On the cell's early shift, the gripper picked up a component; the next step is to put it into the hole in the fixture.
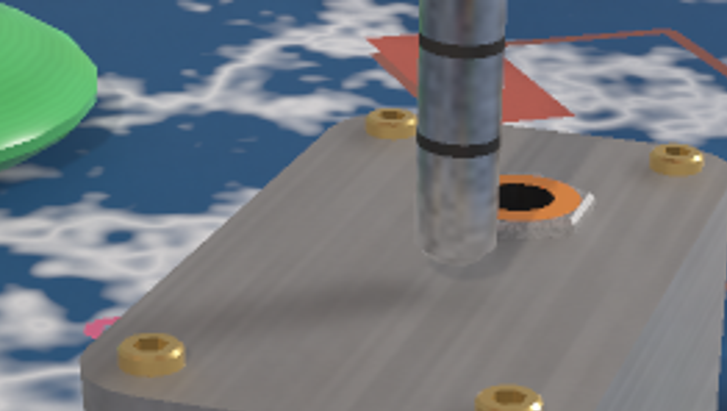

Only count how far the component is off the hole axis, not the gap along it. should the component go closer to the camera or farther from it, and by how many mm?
farther from the camera, 15.7 mm

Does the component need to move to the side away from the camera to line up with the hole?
Yes

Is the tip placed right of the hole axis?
no

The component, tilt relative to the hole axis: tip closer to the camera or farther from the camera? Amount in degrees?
2 degrees farther
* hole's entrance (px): [515, 197]
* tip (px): [455, 253]
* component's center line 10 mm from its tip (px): [459, 129]
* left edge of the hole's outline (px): [476, 196]
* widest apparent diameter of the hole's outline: 77 px
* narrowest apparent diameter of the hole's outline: 28 px
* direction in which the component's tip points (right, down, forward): [-0.07, 0.81, 0.58]
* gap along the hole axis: 1.1 mm
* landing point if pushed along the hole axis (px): [455, 266]
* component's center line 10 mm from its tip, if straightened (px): [455, 127]
